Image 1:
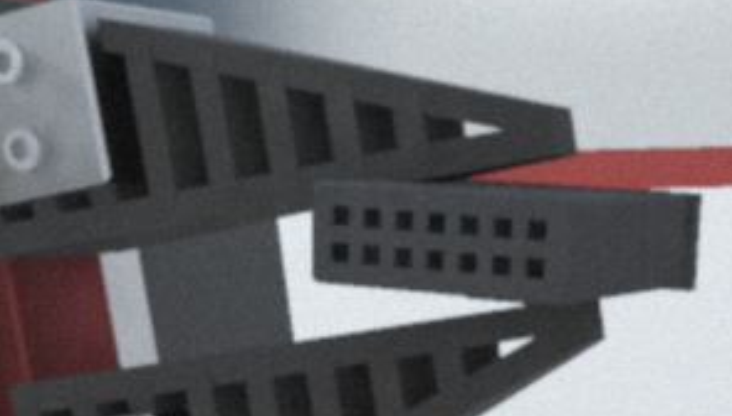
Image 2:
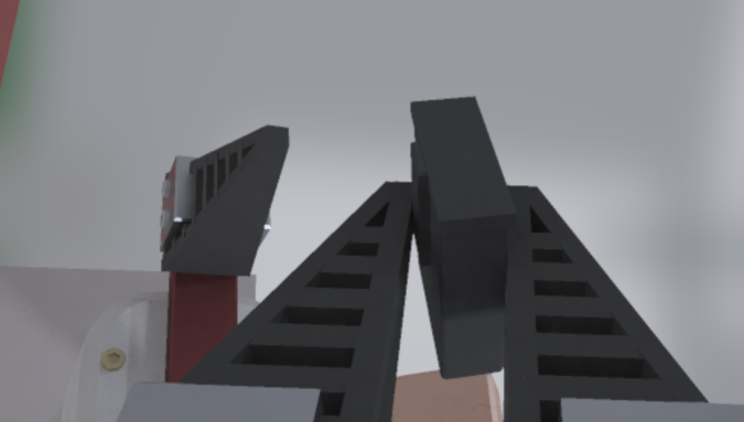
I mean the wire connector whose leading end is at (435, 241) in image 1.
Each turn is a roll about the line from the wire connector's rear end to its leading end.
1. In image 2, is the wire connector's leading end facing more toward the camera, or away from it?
away
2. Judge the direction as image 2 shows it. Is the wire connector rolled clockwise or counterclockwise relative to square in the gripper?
counterclockwise
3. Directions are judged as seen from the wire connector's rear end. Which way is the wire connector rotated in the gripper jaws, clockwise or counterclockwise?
counterclockwise
